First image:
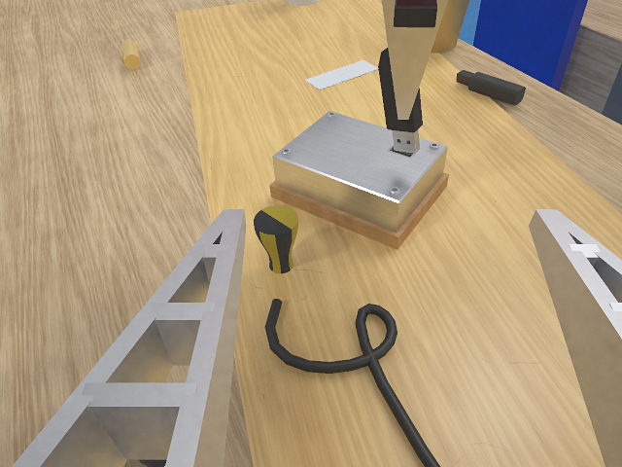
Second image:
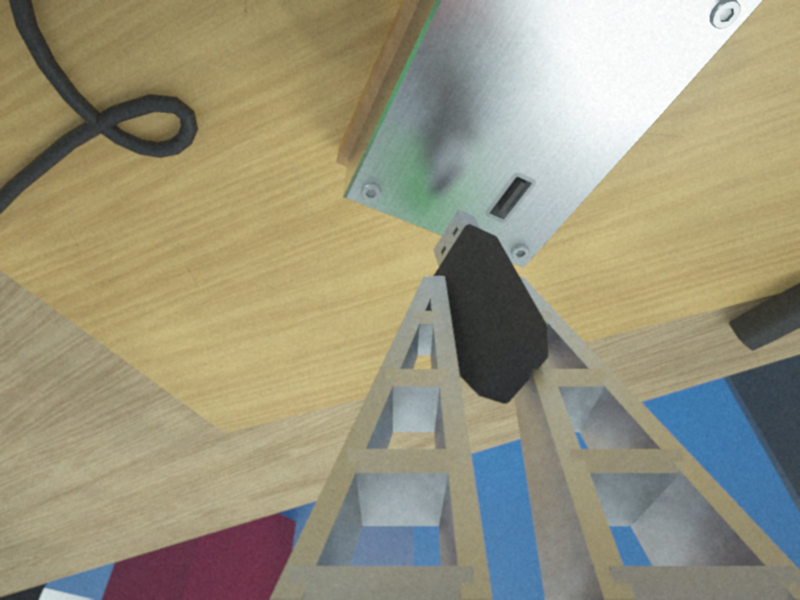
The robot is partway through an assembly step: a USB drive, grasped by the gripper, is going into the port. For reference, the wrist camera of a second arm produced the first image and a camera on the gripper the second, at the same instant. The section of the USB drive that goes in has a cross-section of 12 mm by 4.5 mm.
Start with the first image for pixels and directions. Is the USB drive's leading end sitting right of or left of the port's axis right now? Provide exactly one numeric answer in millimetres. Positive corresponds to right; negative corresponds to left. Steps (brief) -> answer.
Leading end at (407, 149), port at (401, 151)
Gap along the axis ≈ 11.1 mm
Pushed straight in, it lands at (405, 168)
Its miss has a component of 5.3 px right
Scale that way ≈ 1.96 px/mm
Offset = 5.3 / 1.96 = 2.7 mm
So: 2.7
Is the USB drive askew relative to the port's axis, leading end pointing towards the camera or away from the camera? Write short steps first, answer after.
Leading end at (407, 149)
10 mm back along its center line: (405, 131)
If it were straight, that would be at (409, 132)
The difference has a component of 1.0 px away from the camera
At about 1.11 px/mm, that's 1.0 / 1.11 = 0.9 mm
Its tail end leans asin(0.9 / 10) = 5° that way, so its leading end points towards the camera
So: Towards
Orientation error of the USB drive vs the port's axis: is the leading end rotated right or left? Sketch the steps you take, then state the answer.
Leading end at (407, 149)
10 mm back along its center line: (405, 131)
If it were straight, that would be at (409, 132)
The difference has a component of 4.0 px left
At about 2.13 px/mm, that's 4.0 / 2.13 = 1.9 mm
Its tail end leans asin(1.9 / 10) = 11° that way, so its leading end points right
So: Right
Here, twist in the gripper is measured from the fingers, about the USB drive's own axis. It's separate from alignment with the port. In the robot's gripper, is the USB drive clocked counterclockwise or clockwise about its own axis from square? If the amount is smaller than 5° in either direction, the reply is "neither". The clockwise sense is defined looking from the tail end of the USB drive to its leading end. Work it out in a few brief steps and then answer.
Across its leading end, its midline runs from (396, 148) to (418, 151)
Square in the fingers, that would run from (394, 151) to (419, 148)
So it's rolled about 27° clockwise
So: Clockwise
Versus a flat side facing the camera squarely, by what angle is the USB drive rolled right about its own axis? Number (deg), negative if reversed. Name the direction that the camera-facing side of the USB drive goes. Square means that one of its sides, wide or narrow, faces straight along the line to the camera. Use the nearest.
-32
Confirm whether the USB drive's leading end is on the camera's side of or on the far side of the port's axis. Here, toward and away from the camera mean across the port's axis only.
Camera's side
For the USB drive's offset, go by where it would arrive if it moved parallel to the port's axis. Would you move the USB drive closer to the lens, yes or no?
No
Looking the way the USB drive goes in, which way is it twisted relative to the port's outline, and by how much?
Clockwise, 2°
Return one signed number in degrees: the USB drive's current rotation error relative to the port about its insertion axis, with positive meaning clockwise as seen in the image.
2
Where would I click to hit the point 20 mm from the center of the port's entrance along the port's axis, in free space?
(404, 117)
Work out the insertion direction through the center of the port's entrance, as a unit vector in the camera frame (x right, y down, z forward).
[0.05, 0.73, 0.68]
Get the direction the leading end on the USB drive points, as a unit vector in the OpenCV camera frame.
[0.21, 0.79, 0.57]
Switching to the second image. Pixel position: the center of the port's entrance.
(510, 198)
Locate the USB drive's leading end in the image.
(453, 233)
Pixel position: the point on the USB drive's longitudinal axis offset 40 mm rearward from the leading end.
(497, 340)
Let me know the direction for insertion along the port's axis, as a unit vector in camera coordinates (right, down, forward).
[0.00, -0.72, 0.70]
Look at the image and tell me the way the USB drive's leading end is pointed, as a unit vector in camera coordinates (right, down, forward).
[-0.09, -0.57, 0.82]
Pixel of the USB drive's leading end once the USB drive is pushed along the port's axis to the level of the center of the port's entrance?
(449, 206)
